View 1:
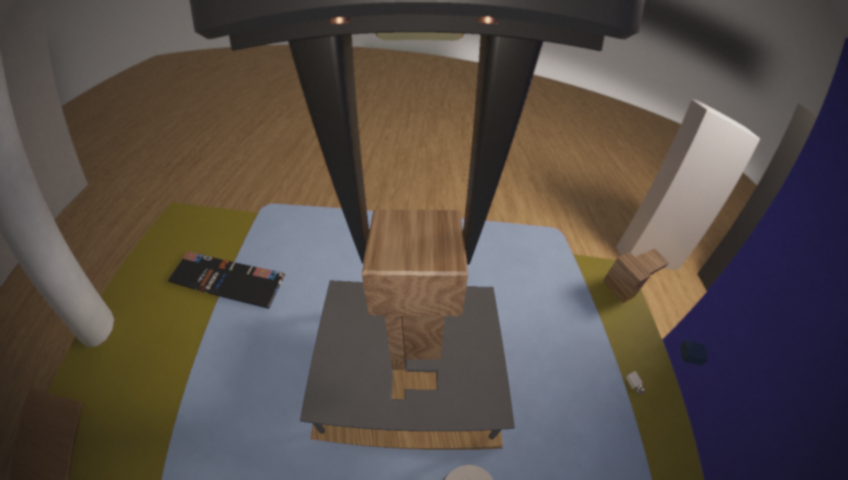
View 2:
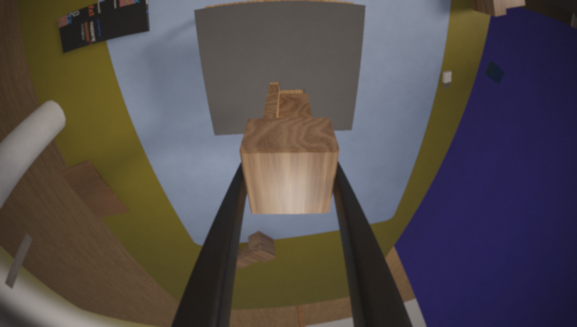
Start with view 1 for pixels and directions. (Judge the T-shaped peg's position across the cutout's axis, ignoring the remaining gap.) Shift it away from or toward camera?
Toward

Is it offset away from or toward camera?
Away

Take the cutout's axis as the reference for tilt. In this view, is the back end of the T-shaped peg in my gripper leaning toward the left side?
Yes

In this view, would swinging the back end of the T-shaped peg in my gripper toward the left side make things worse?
Yes
